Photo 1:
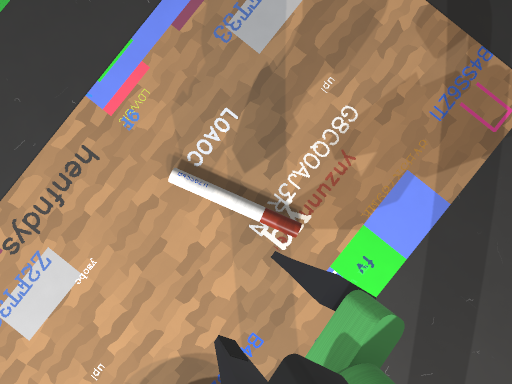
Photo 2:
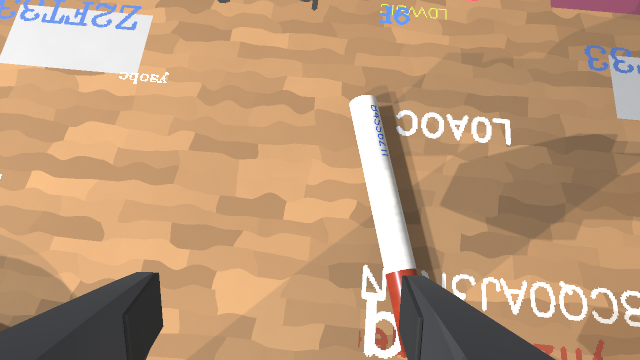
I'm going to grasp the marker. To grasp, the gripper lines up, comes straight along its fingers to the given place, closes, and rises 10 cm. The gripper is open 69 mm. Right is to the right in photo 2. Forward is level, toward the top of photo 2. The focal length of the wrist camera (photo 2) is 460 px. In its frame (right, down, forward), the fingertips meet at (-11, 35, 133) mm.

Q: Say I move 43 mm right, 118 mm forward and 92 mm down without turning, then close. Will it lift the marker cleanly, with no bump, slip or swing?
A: Yes.
